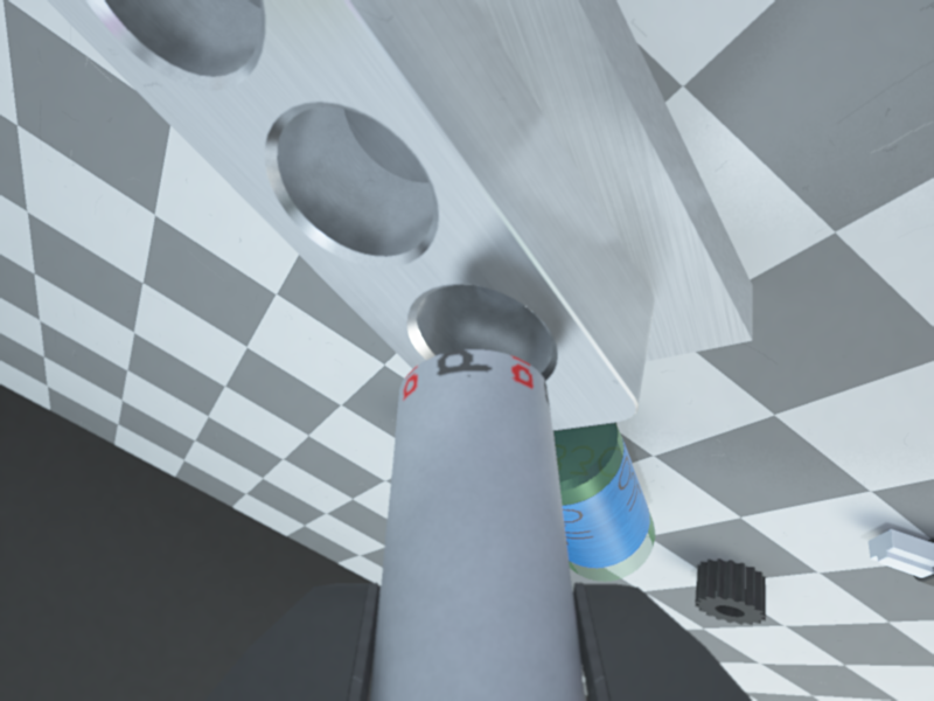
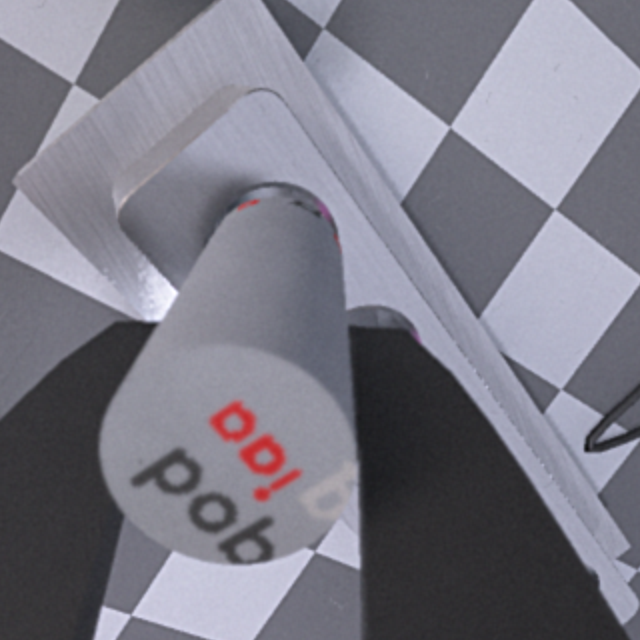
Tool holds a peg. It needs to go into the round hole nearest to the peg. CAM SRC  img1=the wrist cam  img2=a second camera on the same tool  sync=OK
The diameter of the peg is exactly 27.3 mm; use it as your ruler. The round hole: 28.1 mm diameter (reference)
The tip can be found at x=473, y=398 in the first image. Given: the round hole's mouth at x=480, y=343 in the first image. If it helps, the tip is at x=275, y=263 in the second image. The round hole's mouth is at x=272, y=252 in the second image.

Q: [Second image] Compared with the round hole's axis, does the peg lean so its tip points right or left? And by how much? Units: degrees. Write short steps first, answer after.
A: Tip at x=275, y=263
50 mm back along its center line: x=249, y=369
If it were straight, that would be at x=364, y=357
The difference has a component of 109.6 px left
At about 7.02 px/mm, that's 109.6 / 7.02 = 15.6 mm
Its rear end leans asin(15.6 / 50) = 18° that way, so its tip points right
So: 18 degrees right

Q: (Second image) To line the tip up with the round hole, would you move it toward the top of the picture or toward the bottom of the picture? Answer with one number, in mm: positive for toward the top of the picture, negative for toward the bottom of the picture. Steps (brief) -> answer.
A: Tip at x=275, y=263, round hole at x=272, y=252
Gap along the axis ≈ 12.3 mm
Pushed straight in, it lands at x=261, y=249
Its miss has a component of 4.3 px toward the top of the picture
Scale that way ≈ 4.45 px/mm
Offset = 4.3 / 4.45 = 1.0 mm
So: -1.0

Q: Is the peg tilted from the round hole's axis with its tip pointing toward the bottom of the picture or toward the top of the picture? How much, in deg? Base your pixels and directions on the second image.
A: 1 degree up
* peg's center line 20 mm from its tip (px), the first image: x=474, y=499
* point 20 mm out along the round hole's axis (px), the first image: x=446, y=426
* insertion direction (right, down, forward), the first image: [0.31, -0.73, 0.61]
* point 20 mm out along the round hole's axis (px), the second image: x=297, y=277
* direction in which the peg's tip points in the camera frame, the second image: [0.06, -0.39, 0.92]
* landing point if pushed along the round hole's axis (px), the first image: x=492, y=349
